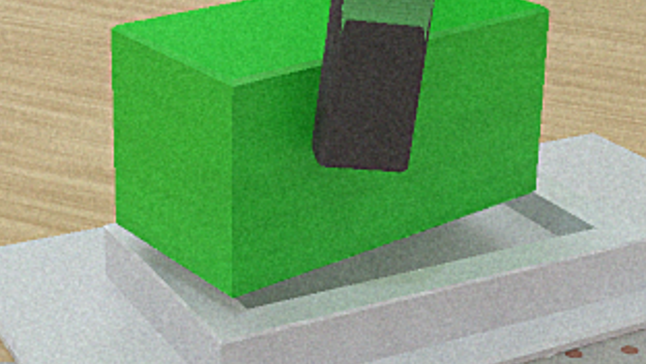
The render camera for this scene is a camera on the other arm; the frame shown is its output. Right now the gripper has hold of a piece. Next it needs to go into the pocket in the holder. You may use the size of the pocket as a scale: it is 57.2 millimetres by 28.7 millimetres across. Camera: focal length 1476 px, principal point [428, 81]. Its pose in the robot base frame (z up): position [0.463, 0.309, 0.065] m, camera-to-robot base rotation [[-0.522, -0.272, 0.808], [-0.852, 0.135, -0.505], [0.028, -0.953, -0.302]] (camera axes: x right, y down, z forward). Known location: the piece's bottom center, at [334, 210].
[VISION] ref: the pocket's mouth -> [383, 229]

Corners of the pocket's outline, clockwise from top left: [163, 231], [490, 167], [596, 228], [247, 309]
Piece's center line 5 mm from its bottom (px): [335, 178]
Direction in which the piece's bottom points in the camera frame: [-0.05, 0.94, 0.33]
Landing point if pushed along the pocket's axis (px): [334, 231]
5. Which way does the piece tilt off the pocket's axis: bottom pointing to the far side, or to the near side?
Far side
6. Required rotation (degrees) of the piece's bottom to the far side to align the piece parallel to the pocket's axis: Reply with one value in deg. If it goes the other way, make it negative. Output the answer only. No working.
-2
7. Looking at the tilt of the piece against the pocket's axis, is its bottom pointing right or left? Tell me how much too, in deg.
Left, 1°
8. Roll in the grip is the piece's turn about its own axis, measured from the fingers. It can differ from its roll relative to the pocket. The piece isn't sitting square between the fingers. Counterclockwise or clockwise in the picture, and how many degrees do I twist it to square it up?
Clockwise, 31°
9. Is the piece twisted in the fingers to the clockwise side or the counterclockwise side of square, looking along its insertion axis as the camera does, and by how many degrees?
the counterclockwise side, 31 degrees
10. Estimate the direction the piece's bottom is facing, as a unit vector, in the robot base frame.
[0.04, 0.00, -1.00]
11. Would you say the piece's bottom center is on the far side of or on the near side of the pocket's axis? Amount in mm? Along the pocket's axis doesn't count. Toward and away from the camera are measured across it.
Near side, 0.7 mm
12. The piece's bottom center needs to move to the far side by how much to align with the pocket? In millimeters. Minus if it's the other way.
0.7
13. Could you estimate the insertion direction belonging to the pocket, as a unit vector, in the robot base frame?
[0.00, 0.00, -1.00]
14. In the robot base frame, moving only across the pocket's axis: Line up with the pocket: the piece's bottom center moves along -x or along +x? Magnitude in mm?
-x, 2.9 mm
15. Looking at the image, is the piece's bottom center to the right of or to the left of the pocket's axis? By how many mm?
Left, 7.2 mm
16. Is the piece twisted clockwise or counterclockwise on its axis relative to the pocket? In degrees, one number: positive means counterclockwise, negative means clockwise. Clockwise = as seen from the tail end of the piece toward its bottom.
11
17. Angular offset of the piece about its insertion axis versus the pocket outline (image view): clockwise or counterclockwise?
counterclockwise
